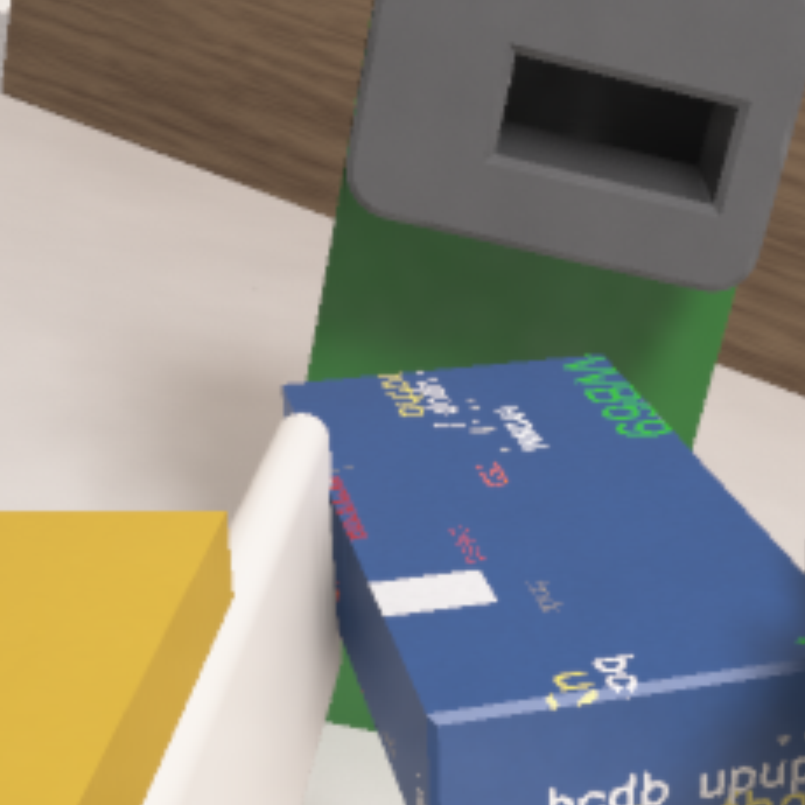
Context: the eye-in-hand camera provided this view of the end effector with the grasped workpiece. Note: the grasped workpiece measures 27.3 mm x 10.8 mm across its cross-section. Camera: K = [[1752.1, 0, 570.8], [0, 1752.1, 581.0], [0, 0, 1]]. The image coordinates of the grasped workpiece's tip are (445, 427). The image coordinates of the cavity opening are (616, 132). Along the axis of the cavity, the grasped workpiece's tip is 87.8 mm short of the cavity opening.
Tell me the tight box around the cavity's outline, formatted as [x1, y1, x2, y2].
[494, 54, 739, 206]
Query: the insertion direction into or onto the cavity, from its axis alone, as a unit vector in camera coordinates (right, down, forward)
[0.00, -0.39, 0.92]
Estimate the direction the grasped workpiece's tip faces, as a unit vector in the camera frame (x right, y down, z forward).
[-0.29, -0.44, 0.85]
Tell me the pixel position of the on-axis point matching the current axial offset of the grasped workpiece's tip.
(642, 295)
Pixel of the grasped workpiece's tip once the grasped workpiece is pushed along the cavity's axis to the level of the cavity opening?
(489, 220)
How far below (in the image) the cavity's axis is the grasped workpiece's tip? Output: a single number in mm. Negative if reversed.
11.4
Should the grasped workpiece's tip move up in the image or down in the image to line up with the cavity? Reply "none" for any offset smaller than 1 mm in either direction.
up
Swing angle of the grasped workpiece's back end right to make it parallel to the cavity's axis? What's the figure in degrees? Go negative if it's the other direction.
-17
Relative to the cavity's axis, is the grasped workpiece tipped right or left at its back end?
right
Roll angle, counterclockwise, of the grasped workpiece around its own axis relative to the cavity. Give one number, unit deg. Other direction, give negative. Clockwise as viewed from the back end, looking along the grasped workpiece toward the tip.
13
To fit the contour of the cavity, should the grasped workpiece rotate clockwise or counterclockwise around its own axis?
clockwise
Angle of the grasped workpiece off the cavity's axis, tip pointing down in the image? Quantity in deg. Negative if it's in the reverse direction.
-4
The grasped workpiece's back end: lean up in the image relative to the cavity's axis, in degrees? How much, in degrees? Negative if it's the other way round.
-4
